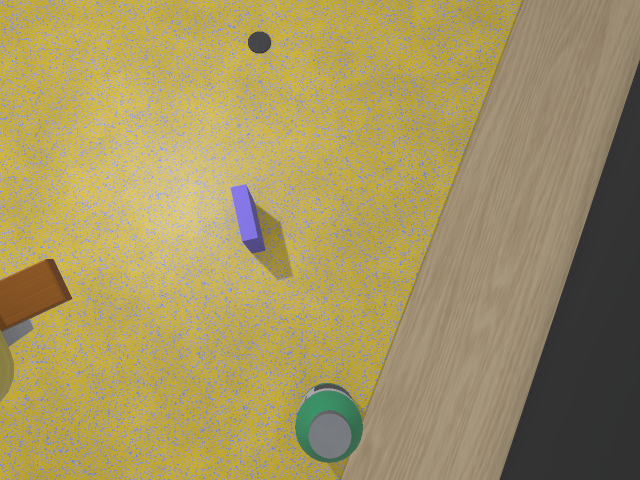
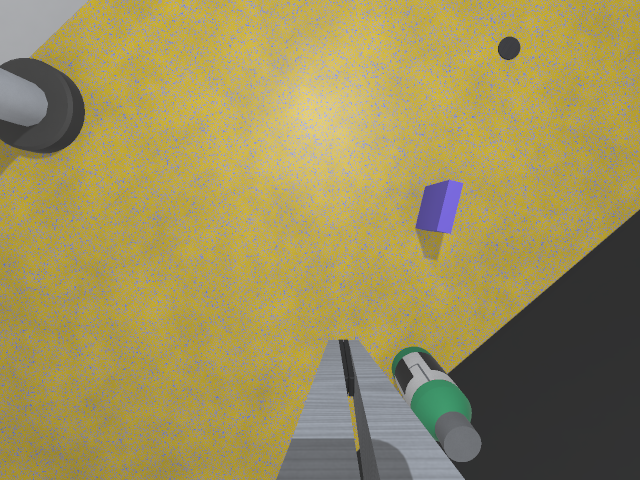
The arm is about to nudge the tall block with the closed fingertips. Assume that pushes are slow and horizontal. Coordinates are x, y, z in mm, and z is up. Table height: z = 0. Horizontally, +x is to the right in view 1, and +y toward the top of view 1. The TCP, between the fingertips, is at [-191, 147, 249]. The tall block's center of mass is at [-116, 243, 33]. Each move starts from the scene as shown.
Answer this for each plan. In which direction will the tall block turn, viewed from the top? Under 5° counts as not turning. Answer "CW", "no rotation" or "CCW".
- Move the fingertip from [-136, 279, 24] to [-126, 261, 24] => no rotation
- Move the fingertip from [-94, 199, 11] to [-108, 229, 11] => no rotation
